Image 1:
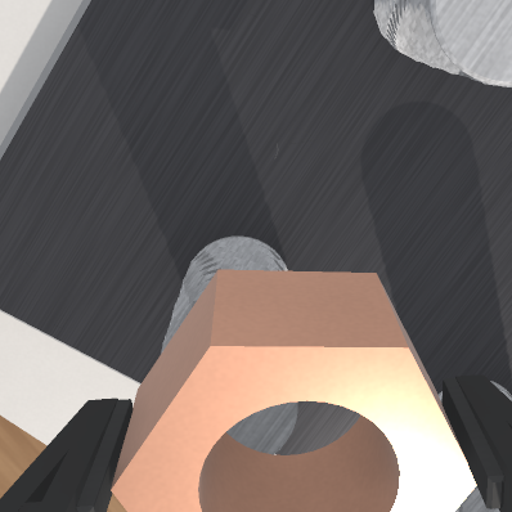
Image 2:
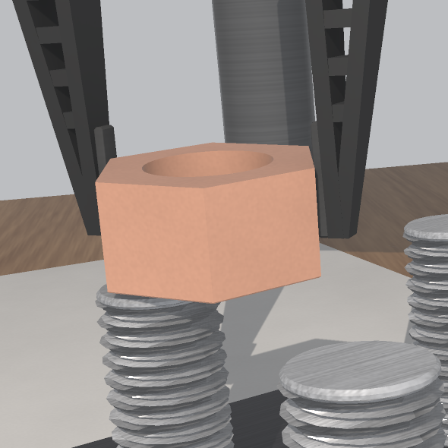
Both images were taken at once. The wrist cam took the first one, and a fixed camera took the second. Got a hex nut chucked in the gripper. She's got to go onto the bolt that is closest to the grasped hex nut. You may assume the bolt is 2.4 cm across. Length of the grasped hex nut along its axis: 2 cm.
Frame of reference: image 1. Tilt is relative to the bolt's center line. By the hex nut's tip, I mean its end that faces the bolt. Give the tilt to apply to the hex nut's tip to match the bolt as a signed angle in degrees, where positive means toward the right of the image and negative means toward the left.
+2°
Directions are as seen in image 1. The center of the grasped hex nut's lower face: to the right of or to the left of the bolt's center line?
Right
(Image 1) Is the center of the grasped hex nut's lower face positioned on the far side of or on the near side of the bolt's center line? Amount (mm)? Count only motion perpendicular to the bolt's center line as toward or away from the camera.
5.6 mm to the near side
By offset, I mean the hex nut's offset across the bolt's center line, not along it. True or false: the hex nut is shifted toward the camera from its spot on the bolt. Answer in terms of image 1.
True
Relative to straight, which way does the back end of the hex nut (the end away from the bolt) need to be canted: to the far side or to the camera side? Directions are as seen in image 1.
Camera side
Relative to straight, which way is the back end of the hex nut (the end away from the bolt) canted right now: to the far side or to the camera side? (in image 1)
Far side
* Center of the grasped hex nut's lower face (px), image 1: (290, 388)
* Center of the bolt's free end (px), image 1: (223, 411)
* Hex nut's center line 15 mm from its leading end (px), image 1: (297, 456)
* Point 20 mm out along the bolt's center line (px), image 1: (212, 504)
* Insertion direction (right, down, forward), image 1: [-0.07, -0.28, 0.96]
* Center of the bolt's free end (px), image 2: (157, 284)
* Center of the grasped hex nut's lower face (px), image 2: (217, 268)
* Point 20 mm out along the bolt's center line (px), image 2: (146, 180)
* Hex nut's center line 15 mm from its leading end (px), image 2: (210, 191)
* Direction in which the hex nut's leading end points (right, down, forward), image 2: [0.05, 0.96, 0.27]
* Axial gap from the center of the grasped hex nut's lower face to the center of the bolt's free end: 2.2 mm
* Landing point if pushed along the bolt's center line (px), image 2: (218, 279)
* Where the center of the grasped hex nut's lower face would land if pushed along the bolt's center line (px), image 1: (290, 380)
